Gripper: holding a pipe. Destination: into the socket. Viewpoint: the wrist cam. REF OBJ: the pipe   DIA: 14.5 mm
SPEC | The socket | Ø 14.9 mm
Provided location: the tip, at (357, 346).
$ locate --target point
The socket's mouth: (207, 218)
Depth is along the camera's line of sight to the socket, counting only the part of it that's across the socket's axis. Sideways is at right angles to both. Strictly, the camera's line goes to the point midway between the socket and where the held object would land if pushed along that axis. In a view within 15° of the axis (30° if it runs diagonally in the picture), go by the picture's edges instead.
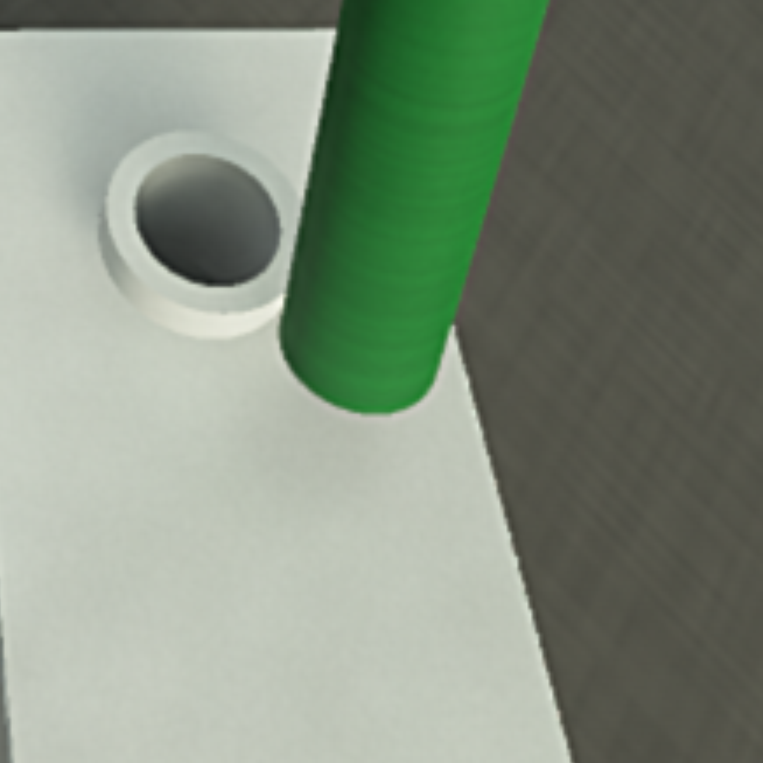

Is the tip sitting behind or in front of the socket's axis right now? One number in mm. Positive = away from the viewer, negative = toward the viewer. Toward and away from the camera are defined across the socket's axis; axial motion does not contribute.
-7

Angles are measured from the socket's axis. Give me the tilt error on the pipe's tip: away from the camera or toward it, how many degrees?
Toward the camera, 7°

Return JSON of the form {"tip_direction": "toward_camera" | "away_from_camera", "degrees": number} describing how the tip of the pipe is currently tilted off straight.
{"tip_direction": "toward_camera", "degrees": 7}

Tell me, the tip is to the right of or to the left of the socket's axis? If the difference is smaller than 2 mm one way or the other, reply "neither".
right

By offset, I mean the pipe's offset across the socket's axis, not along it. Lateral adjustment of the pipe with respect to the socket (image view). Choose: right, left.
Left

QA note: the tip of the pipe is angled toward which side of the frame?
Right

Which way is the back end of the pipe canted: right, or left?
It's canted left.

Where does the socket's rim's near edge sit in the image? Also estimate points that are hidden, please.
(175, 275)

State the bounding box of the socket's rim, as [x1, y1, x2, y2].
[134, 154, 280, 286]

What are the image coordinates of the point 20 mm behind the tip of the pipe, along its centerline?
(389, 215)

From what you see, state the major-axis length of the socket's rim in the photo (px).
153 px

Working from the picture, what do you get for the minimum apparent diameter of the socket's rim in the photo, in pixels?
126 px

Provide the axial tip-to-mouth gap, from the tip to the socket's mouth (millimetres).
5 mm

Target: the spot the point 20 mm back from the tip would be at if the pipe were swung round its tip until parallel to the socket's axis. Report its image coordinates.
(416, 253)

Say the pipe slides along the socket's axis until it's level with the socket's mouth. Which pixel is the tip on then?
(345, 365)

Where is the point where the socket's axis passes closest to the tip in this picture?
(216, 197)

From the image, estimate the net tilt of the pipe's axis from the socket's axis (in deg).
12 degrees
